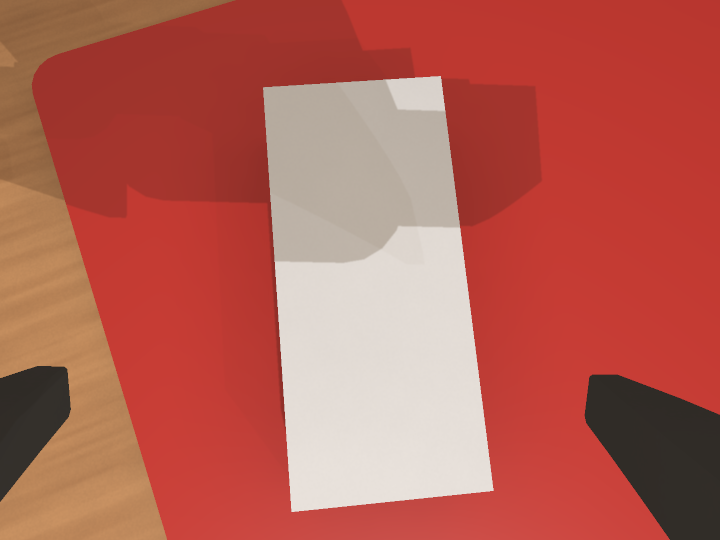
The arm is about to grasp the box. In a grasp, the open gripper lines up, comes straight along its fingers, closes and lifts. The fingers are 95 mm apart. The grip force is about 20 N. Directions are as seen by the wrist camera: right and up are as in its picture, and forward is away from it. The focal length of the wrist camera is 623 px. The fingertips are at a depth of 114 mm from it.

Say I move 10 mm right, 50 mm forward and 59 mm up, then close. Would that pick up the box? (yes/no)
no

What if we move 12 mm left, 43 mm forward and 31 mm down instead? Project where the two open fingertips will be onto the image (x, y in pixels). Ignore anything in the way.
(99, 479) and (477, 482)

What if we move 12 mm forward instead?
(97, 377) and (565, 384)
